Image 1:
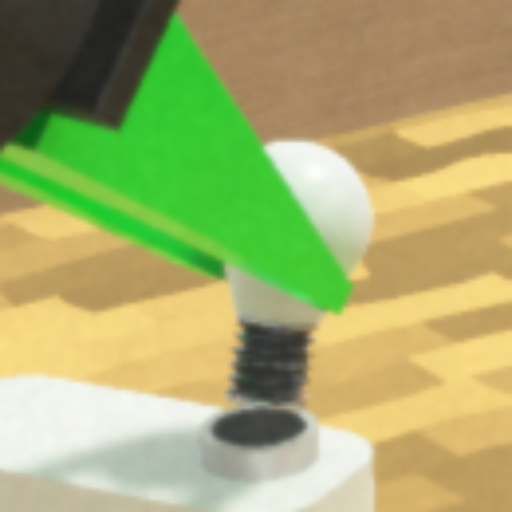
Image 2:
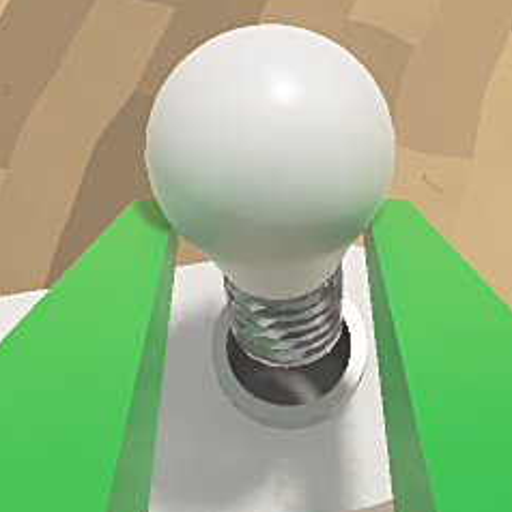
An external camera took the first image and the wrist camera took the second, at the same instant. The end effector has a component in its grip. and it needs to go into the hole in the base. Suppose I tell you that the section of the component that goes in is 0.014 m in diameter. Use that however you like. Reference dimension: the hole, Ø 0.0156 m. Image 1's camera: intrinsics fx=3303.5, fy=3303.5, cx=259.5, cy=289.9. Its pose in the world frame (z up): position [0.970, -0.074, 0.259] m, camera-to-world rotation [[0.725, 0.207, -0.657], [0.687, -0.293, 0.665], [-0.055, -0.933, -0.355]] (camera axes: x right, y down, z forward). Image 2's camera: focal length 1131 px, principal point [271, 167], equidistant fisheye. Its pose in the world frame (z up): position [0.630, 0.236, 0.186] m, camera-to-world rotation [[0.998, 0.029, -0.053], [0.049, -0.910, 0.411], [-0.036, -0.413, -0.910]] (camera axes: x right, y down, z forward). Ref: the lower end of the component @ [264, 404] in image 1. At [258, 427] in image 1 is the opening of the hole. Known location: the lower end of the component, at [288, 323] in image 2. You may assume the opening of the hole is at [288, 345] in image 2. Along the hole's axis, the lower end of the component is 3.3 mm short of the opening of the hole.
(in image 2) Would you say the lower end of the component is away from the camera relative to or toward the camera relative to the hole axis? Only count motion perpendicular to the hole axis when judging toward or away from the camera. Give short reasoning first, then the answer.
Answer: Image 2: lower end at [288, 323], hole at [288, 345]
Image 1: lower end at [264, 404], hole at [258, 427]
Let g be the gap along the axis, d the offset away from image 2's camera, and s the offset to the right in image 2
s ≈ 0.1 mm
In image 2 it looks 2.6 mm out along the axis: 0.27 g + 0.96 d = 2.6
In image 1 it looks 3.6 mm out along the axis: 0.92 g + 0.31 d - 0.24 s = 3.6
Solving: g = 3.3 mm, d = 1.8 mm
Answer: Away

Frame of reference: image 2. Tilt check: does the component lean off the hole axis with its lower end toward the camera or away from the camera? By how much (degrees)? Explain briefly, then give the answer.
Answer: Lower end at [288, 323]
30 mm back along its center line: [270, 147]
If it were straight, that would be at [281, 236]
The difference has a component of 96.7 px away from the camera
At about 9.19 px/mm, that's 96.7 / 9.19 = 10.5 mm
Its rear end leans asin(10.5 / 30) = 20° that way, so its lower end points toward the camera
Answer: Toward, 20°

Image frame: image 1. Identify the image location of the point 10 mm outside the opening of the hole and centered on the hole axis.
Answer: [255, 369]

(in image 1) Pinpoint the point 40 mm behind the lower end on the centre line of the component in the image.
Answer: [301, 158]

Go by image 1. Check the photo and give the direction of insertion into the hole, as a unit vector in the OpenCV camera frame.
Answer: [0.05, 0.93, 0.36]

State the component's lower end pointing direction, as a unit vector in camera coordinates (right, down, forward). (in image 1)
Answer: [-0.15, 0.99, 0.07]

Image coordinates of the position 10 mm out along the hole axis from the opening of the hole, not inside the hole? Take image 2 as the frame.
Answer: [287, 322]

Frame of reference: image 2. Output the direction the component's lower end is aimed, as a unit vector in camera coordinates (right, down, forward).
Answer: [0.07, 0.70, 0.71]

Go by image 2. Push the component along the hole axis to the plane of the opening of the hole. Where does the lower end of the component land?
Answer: [288, 331]

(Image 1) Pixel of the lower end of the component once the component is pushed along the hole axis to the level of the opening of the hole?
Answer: [265, 423]

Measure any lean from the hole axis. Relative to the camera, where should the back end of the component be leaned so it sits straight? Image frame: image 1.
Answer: Toward the camera

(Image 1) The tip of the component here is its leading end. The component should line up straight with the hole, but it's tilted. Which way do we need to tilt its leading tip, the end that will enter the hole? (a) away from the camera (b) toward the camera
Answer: a
